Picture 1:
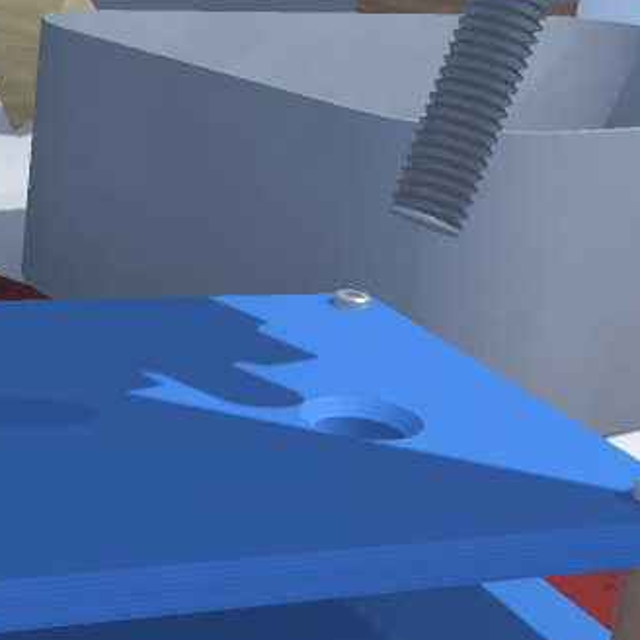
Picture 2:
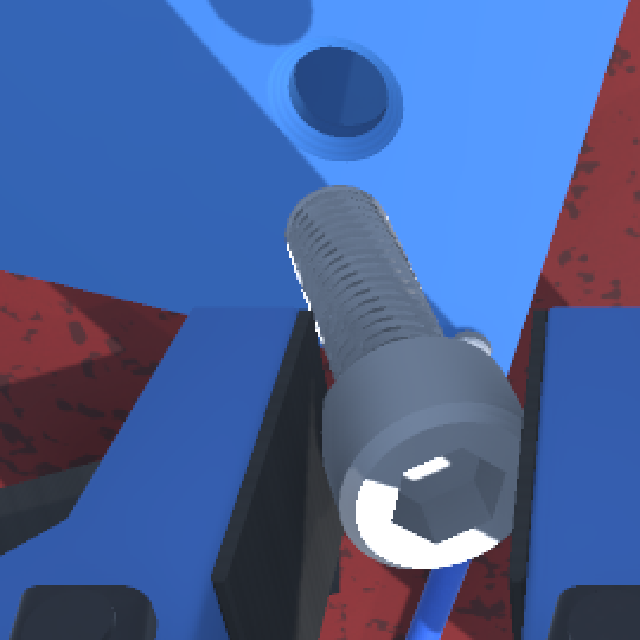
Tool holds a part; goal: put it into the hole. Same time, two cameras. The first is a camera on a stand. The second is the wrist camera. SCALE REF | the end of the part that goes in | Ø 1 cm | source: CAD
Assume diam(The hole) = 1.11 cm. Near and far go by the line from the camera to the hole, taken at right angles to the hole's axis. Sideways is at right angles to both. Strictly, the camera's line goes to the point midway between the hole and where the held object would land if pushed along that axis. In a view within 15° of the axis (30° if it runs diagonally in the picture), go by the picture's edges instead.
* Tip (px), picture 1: (422, 223)
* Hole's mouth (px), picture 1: (361, 417)
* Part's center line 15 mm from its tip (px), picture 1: (468, 106)
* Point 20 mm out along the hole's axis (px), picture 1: (381, 257)
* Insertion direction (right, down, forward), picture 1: [-0.10, 0.97, 0.22]
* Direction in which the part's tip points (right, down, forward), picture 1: [-0.37, 0.93, -0.04]
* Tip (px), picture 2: (336, 228)
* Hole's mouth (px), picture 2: (335, 101)
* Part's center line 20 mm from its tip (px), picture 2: (382, 339)
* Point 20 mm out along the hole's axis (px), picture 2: (298, 189)
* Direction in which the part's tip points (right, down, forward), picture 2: [-0.37, -0.54, 0.76]
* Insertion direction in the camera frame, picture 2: [0.00, -0.59, 0.81]
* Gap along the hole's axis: 24 mm
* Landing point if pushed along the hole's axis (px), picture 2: (375, 116)
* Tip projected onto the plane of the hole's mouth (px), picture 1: (396, 417)

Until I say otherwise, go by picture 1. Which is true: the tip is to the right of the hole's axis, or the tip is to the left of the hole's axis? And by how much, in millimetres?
Right, 4 mm

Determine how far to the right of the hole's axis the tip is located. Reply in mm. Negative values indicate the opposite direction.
+4

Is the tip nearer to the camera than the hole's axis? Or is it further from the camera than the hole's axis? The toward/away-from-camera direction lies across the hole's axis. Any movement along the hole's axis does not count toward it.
Further

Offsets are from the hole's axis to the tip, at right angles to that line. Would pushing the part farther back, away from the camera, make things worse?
Yes

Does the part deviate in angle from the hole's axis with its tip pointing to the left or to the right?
Left

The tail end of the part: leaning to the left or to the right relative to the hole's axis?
Right

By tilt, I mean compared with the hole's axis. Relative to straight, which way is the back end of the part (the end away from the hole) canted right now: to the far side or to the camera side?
Far side
